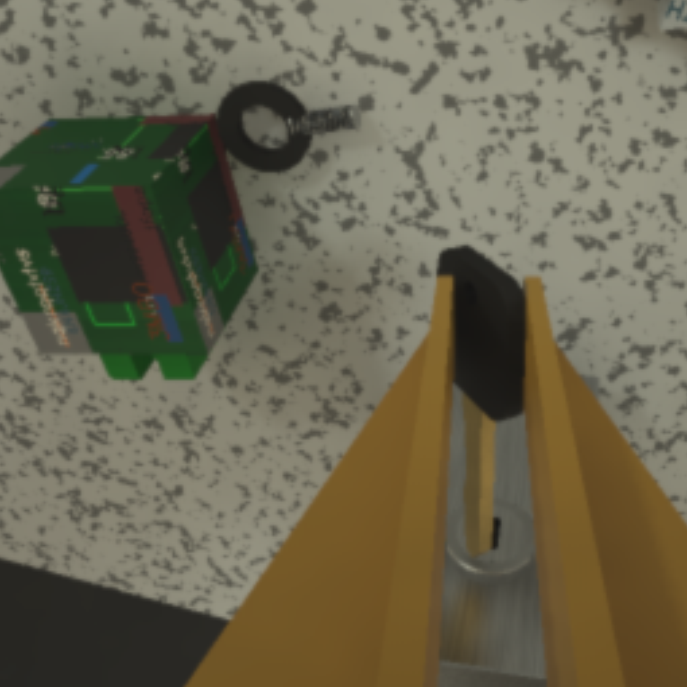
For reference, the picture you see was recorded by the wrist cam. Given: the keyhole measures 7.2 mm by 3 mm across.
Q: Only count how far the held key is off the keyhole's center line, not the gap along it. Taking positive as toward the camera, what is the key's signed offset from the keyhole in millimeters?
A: +6.0 mm
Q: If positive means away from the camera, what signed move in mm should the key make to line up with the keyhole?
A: +6.0 mm
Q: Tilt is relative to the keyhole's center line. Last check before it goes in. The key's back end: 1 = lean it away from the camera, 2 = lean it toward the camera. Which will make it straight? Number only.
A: 2
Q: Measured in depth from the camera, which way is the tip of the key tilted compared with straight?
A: Toward the camera
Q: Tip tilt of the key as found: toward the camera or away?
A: As found, the tip is tilted 11° toward the camera.
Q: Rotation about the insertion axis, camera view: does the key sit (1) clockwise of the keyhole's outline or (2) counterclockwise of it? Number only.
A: 2
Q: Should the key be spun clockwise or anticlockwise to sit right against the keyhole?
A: clockwise
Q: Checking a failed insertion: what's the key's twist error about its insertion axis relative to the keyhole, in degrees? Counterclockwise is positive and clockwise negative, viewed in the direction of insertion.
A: 35°
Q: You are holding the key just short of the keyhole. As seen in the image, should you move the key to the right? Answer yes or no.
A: Yes
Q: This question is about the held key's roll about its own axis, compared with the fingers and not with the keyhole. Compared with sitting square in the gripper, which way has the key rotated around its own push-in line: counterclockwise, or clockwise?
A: It has rotated counterclockwise, by 28 degrees.
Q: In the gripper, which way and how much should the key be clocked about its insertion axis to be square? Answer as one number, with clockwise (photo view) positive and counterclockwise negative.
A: 28°
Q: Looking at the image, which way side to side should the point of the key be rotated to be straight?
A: Left
